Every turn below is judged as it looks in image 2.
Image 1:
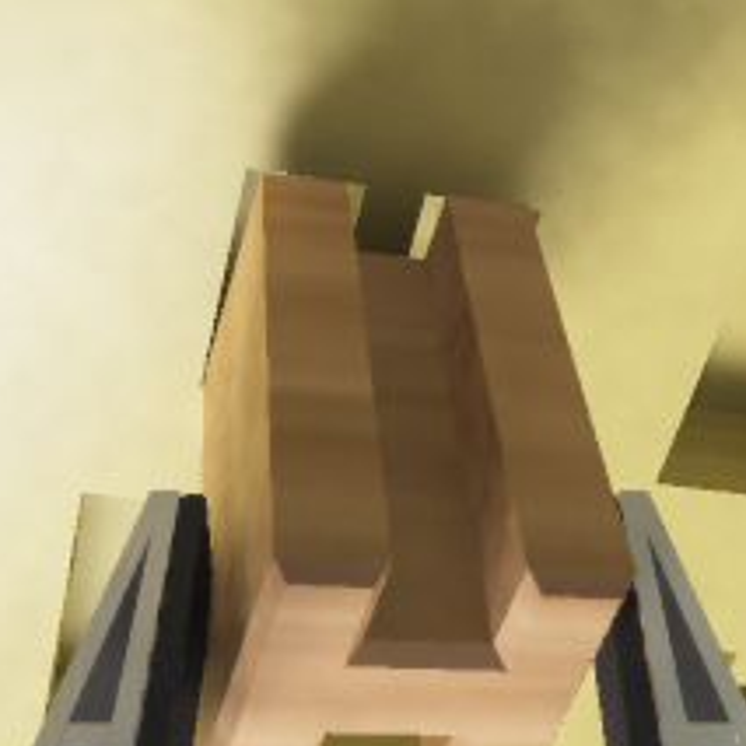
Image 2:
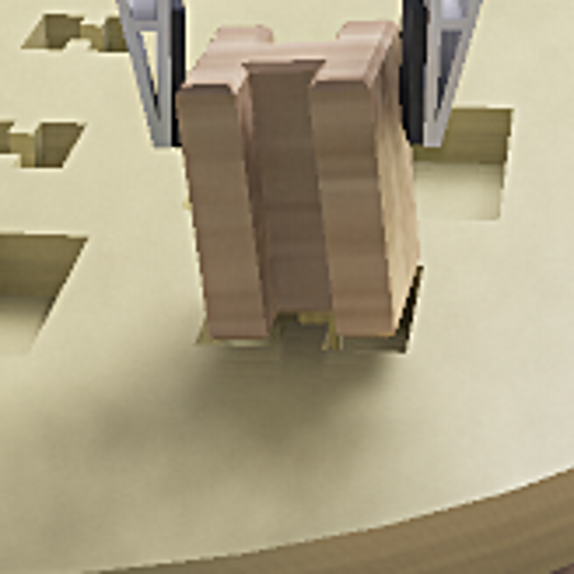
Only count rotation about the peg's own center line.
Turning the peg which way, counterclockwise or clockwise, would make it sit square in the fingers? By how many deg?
counterclockwise, 15.1°
